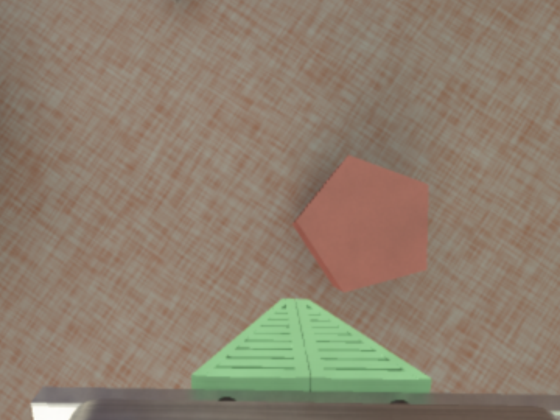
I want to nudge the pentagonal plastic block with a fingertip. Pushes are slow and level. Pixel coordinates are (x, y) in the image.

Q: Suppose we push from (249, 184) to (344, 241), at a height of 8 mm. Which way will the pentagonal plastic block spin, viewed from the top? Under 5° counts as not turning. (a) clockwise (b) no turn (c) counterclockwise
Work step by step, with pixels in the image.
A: In the image, it goes mostly right.
The center of mass is at (361, 225).
The push's line passes below the center of mass.
Pushing right, below the center of mass, turns it counterclockwise.
Answer: c
